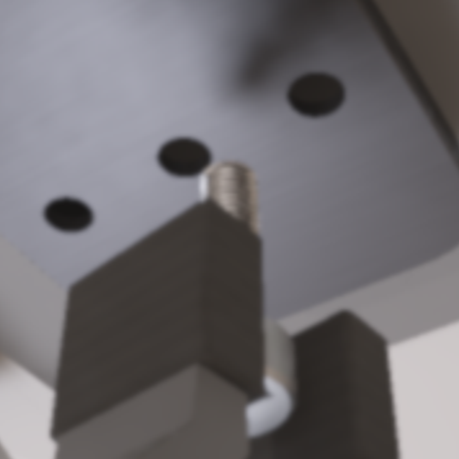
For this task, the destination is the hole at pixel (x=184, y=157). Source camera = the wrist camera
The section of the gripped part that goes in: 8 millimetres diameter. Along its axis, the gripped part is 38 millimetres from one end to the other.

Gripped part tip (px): [229, 180]
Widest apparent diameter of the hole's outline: 56 px
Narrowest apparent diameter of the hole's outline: 42 px
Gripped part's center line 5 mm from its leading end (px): [229, 204]
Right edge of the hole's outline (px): [212, 158]
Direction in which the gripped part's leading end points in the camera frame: [-0.01, -0.78, 0.63]
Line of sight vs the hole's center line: 42°
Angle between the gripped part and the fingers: 1°
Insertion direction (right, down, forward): [0.00, -0.79, 0.61]
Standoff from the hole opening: 12 mm
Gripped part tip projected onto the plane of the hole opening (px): [229, 126]
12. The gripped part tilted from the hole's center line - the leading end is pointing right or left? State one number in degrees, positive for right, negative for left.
0
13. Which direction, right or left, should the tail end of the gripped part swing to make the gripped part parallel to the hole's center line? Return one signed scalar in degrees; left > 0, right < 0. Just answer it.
0
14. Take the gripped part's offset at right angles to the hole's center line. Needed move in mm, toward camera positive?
-7 mm
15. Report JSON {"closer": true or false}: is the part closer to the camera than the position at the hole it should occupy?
{"closer": true}
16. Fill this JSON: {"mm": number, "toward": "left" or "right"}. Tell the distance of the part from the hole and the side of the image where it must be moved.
{"mm": 7, "toward": "left"}
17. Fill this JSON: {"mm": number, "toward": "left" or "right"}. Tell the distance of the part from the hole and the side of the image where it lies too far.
{"mm": 7, "toward": "right"}
